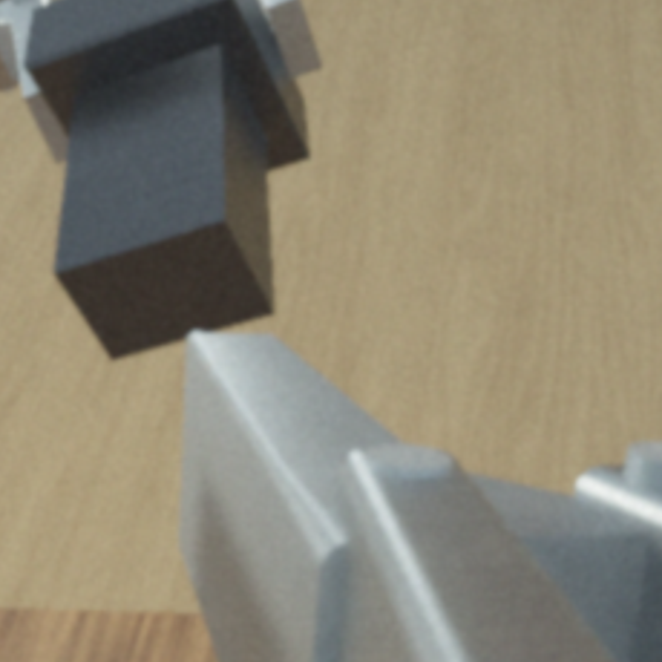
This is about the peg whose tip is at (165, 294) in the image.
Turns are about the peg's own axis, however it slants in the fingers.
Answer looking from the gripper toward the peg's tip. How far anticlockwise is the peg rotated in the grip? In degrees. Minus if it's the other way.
-5

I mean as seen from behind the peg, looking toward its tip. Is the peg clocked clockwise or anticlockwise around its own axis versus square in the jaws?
Clockwise

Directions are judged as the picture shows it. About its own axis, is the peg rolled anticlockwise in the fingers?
Yes

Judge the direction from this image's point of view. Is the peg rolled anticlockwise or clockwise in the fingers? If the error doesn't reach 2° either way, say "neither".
Anticlockwise
